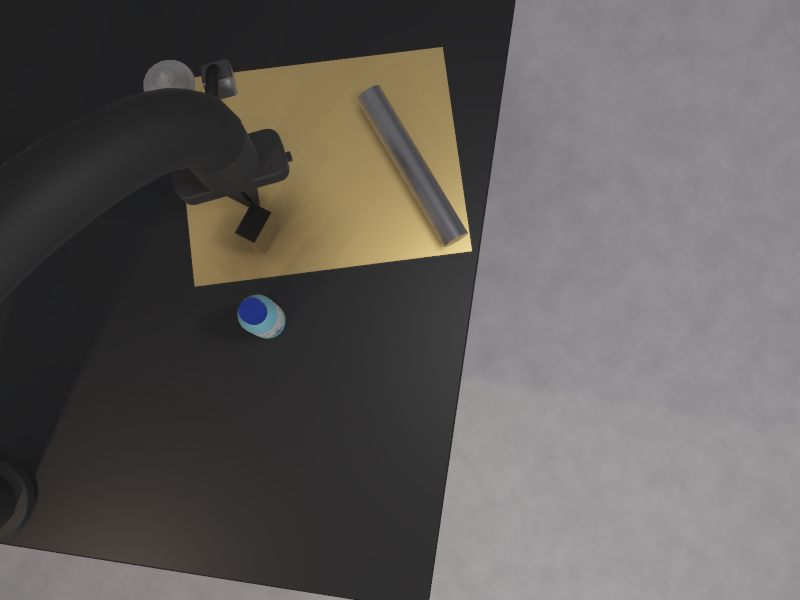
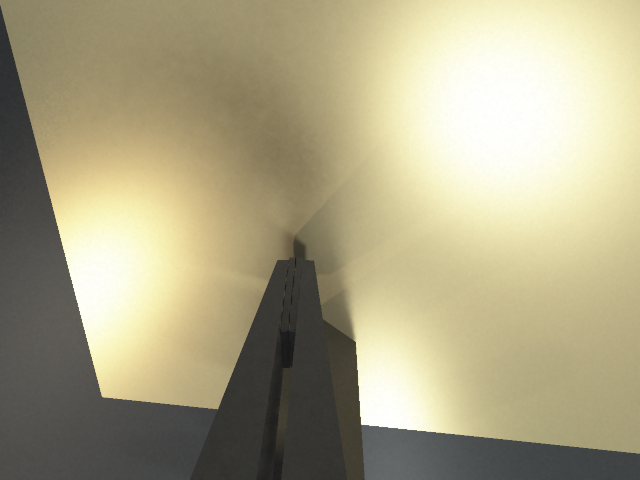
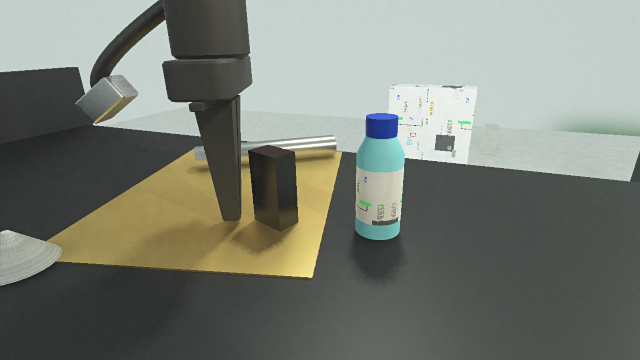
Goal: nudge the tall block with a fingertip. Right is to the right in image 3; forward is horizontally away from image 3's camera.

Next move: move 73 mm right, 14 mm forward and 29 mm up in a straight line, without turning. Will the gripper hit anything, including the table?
Yes.
